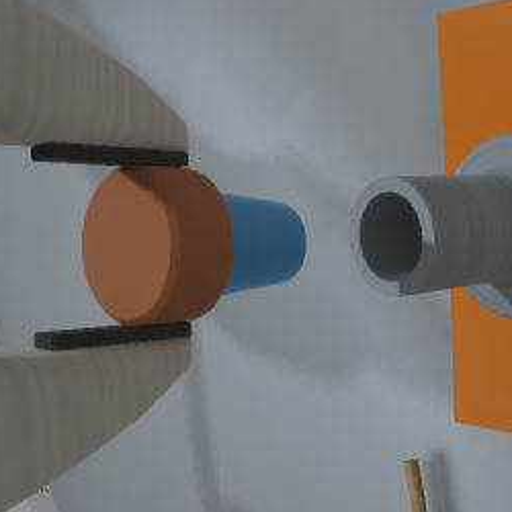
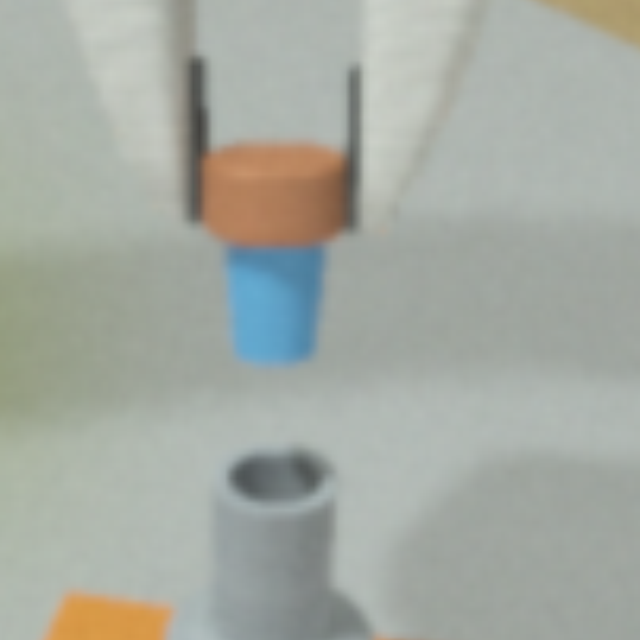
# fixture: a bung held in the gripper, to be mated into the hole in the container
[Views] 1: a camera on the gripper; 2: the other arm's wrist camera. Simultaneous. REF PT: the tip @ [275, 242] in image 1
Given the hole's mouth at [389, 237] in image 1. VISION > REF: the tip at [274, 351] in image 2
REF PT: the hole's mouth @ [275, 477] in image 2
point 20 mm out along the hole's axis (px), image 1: [311, 243]
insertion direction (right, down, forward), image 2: [-0.02, 0.76, 0.65]
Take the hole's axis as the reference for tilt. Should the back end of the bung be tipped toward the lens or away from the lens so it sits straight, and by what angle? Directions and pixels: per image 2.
Toward the lens, 10.6°
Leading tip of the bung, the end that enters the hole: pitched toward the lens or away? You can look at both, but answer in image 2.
Toward the lens
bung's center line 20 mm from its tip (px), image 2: [275, 238]
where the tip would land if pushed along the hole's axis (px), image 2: [270, 479]
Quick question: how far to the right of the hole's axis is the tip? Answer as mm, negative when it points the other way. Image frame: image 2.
-0.8
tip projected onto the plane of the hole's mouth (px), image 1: [386, 233]
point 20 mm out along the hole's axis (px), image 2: [277, 386]
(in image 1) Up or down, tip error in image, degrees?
Down 2.6°
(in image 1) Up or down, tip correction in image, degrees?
Up 2.6°
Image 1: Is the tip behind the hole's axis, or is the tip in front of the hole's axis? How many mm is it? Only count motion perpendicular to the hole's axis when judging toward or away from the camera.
0.7 mm behind
